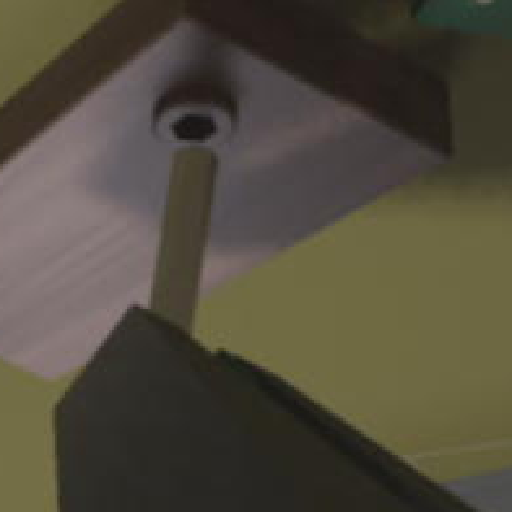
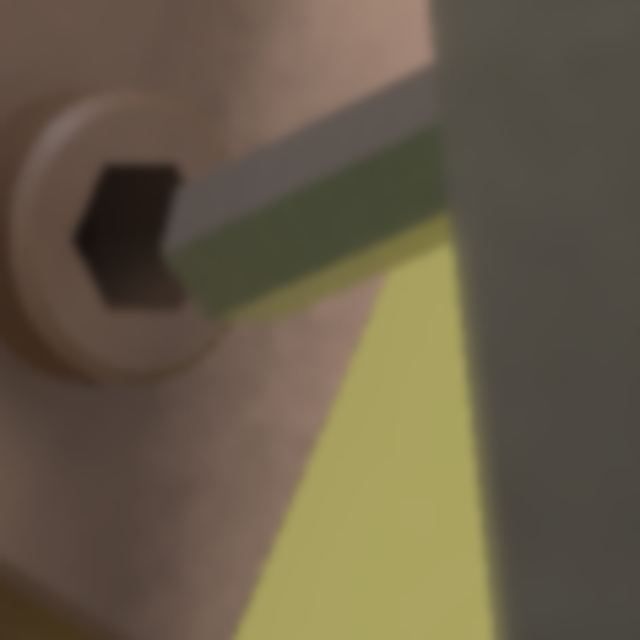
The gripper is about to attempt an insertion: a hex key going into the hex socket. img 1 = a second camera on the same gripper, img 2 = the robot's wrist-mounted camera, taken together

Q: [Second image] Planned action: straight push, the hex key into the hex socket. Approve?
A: Not yet. Swing the hex key's tail end 18° down in the image, pivoting on its tip. Then slide it straight in.
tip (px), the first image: (196, 153)
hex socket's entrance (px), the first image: (194, 128)
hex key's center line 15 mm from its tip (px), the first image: (173, 297)
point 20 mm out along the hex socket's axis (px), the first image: (185, 291)
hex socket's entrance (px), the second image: (142, 237)
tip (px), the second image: (220, 258)
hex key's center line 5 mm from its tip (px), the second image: (345, 199)
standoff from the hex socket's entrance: 4 mm
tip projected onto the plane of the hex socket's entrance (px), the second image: (134, 255)
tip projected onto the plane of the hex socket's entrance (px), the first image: (198, 125)
